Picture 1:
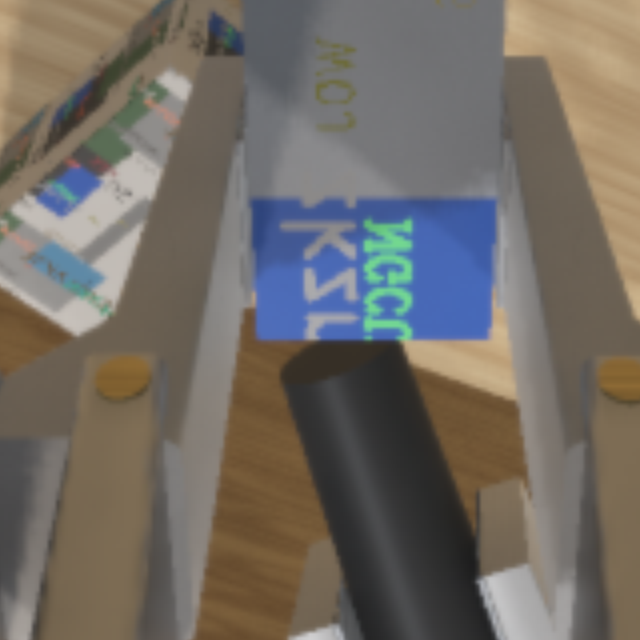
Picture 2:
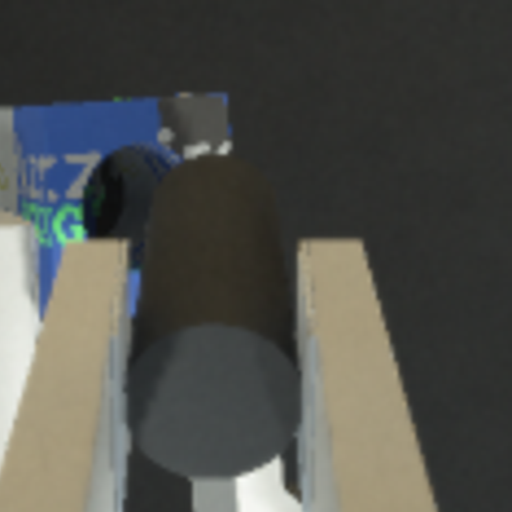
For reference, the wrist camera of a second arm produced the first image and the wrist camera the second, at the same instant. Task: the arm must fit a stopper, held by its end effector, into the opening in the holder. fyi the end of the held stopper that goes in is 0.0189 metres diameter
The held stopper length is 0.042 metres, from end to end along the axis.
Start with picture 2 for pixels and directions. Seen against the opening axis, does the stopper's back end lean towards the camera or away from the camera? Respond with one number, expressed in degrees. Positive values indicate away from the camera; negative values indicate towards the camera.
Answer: -15

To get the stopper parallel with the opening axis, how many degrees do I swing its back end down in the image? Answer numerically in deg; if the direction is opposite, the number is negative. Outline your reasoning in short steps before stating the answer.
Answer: Tip at [214, 211]
30 mm back along its center line: [213, 337]
If it were straight, that would be at [299, 226]
The difference has a component of 125.7 px down in the image
At about 8.72 px/mm, that's 125.7 / 8.72 = 14.4 mm
Its back end leans asin(14.4 / 30) = 29° that way, so its tip points up in the image
=> -29

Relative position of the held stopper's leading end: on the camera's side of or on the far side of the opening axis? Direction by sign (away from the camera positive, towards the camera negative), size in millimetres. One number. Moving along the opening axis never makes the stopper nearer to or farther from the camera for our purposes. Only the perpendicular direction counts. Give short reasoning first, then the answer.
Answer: Picture 2: tip at [214, 211], opening at [142, 207]
Picture 1: tip at [338, 352], opening at [375, 254]
Let g be the gap along the axis, d the offset away from picture 2's camera, and s the offset downward in picture 2
s ≈ -1.2 mm
In picture 2 it looks 9.9 mm out along the axis: 0.29 g + 0.96 d + 0.01 s = 9.9
In picture 1 it looks 13.2 mm out along the axis: 0.75 g + 0.17 d + 0.64 s = 13.2
Solving: g = 17.5 mm, d = 5.0 mm
=> 5.0
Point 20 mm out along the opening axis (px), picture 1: [375, 365]
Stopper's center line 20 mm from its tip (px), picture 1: [386, 488]
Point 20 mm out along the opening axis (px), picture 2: [184, 215]
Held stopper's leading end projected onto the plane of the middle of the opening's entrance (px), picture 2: [175, 205]
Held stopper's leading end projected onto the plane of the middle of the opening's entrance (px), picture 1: [337, 255]
